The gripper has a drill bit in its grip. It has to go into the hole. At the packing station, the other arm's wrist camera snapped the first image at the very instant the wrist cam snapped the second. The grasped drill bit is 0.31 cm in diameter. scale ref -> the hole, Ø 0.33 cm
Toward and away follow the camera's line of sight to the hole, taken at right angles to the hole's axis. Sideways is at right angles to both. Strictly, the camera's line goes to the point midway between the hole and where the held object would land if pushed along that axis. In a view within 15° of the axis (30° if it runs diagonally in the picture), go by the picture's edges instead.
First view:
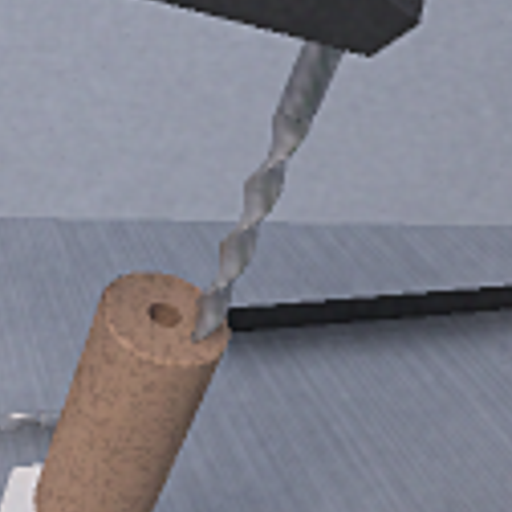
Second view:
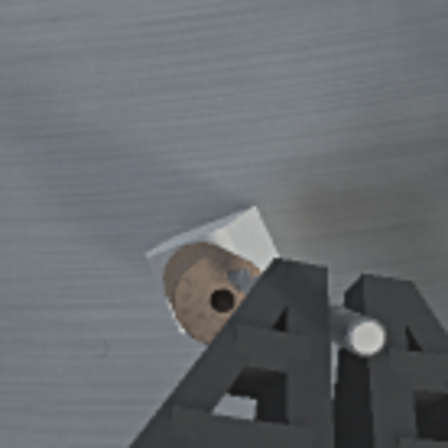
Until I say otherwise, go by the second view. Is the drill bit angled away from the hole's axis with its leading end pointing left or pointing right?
Left
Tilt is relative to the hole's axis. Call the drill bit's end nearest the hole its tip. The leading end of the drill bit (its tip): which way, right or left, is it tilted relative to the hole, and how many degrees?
Left, 4°
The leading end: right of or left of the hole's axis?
Right
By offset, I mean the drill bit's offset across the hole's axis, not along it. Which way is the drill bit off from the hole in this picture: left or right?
right
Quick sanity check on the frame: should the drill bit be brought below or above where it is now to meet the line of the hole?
Below
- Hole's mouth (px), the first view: (165, 314)
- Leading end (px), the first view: (199, 333)
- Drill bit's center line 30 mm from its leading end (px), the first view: (302, 97)
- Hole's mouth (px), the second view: (222, 300)
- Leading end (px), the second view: (237, 277)
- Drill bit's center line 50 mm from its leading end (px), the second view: (359, 334)
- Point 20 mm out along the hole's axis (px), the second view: (241, 320)
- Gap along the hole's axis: 0.3 mm
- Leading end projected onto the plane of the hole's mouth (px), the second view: (237, 277)
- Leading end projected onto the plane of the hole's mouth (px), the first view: (198, 335)
